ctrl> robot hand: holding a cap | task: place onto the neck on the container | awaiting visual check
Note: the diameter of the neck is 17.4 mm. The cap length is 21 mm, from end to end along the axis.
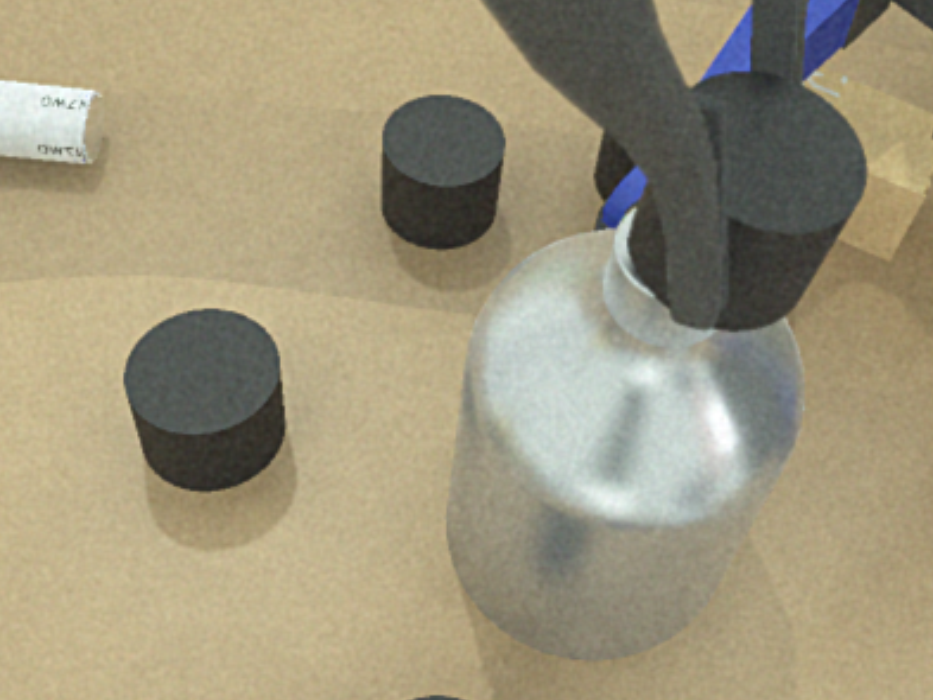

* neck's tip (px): (681,247)
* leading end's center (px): (719,252)
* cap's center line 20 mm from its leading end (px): (767,154)
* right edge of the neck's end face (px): (744,269)
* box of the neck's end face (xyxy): [615, 195, 745, 303]
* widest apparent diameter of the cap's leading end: 186 px
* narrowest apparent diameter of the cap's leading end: 145 px
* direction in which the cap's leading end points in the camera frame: [-0.29, 0.59, 0.76]
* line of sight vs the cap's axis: 39 degrees
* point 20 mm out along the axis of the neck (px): (713,149)
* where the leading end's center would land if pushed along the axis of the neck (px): (711,275)
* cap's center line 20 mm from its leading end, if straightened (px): (757,150)
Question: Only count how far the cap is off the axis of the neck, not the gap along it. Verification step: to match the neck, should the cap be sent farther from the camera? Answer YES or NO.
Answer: YES
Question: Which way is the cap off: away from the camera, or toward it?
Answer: toward
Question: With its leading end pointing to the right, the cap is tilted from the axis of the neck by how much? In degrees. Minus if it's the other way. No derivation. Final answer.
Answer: -3
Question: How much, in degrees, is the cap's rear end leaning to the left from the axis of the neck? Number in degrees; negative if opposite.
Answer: -3
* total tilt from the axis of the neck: 3 degrees
